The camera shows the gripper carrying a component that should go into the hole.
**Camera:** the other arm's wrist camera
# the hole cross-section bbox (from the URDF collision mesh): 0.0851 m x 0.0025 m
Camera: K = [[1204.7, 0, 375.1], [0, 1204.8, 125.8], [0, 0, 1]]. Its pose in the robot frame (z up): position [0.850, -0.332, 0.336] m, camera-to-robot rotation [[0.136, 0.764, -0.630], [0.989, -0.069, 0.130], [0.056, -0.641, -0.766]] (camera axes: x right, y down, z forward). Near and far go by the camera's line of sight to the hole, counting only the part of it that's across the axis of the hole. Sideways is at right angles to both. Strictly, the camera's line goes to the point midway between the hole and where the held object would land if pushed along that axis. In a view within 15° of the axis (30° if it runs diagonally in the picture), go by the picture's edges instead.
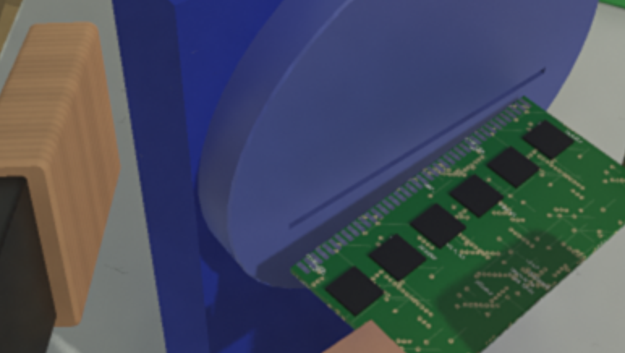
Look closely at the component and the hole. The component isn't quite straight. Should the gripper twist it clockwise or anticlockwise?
anticlockwise
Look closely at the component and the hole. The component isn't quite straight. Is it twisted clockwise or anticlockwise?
clockwise
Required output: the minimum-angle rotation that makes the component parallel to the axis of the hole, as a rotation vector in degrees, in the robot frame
[-1, 1, -6]
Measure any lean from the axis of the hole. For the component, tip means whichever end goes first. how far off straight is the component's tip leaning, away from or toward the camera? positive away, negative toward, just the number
-2°
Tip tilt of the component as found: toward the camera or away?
As found, the tip is tilted 2° toward the camera.
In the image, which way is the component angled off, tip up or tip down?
Tip down
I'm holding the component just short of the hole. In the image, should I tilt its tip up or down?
Up
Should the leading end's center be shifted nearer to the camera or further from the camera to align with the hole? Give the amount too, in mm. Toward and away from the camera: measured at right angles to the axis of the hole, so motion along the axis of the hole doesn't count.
further, 2 mm
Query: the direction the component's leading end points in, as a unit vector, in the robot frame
[-0.80, -0.61, -0.02]
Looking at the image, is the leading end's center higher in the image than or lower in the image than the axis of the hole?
lower
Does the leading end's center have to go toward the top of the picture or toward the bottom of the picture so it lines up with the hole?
up
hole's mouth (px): (424, 143)
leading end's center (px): (415, 177)
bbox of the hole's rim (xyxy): [292, 69, 542, 227]
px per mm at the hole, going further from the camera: 1.7
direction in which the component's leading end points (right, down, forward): [-0.71, -0.55, 0.44]
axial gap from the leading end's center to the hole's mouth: 6 mm
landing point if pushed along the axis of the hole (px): (400, 162)
